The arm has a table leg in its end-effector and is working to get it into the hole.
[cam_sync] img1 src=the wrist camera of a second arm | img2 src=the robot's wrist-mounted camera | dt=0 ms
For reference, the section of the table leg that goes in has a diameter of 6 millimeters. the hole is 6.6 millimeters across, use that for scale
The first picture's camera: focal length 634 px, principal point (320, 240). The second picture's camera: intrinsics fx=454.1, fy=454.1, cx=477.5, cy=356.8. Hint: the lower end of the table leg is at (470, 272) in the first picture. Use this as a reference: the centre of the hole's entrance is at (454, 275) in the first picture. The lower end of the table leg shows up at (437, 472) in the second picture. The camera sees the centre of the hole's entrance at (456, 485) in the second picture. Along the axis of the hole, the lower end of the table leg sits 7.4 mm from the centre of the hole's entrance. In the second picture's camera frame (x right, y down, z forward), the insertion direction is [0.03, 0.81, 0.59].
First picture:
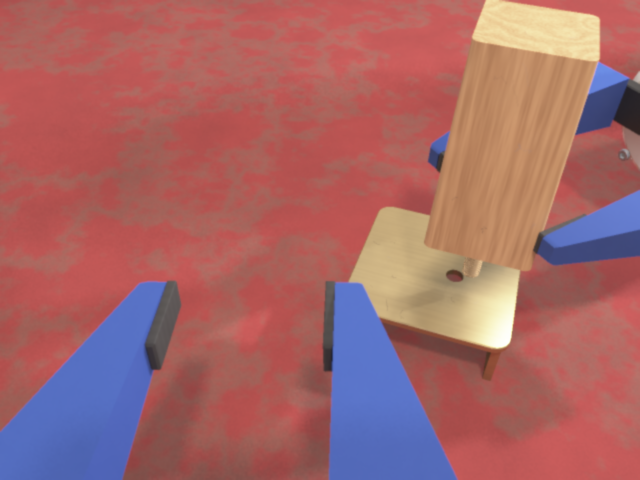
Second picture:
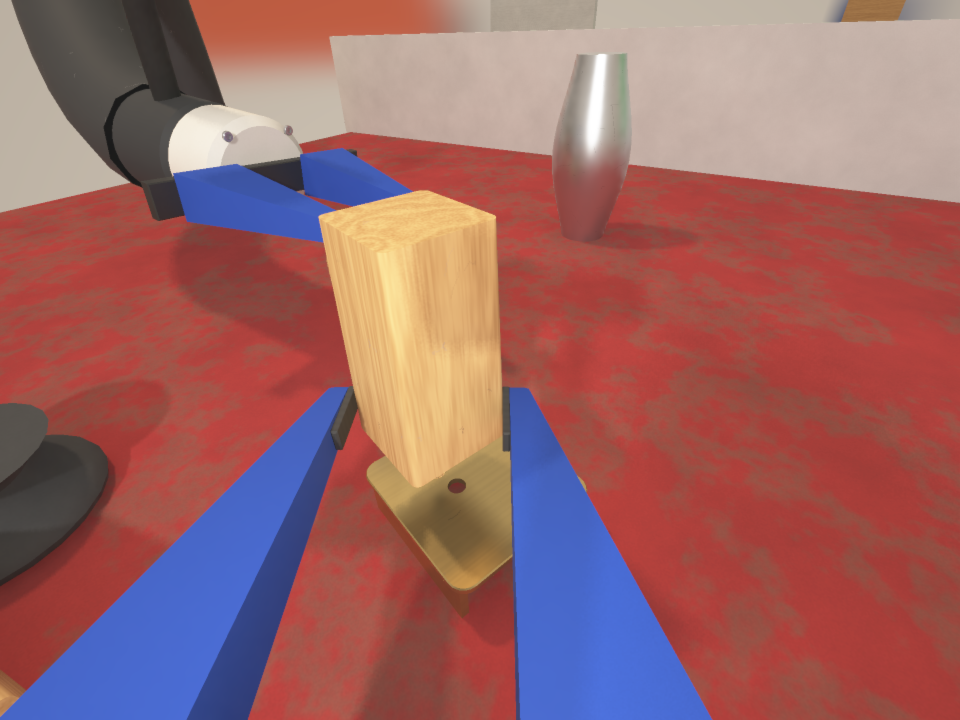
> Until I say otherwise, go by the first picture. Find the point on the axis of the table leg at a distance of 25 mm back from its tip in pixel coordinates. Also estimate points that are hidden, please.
(485, 217)

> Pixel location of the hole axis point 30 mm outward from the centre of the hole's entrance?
(471, 212)

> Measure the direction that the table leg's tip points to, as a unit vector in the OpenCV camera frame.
[-0.04, 0.75, 0.66]

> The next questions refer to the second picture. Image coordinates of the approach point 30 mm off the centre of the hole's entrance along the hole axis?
(451, 424)

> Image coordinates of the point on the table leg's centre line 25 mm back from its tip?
(430, 419)

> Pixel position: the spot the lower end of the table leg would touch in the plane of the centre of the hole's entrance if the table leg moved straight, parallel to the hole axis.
(438, 485)

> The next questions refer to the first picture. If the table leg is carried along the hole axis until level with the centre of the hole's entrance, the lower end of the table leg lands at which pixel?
(466, 286)

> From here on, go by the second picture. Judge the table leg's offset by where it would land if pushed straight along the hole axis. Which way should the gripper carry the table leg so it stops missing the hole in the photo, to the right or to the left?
It should carry it to the right.

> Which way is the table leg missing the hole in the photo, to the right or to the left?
It's missing it to the left.

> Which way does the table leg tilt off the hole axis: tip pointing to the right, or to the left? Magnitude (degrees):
0 deg

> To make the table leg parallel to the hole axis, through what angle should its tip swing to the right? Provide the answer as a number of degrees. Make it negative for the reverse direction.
0
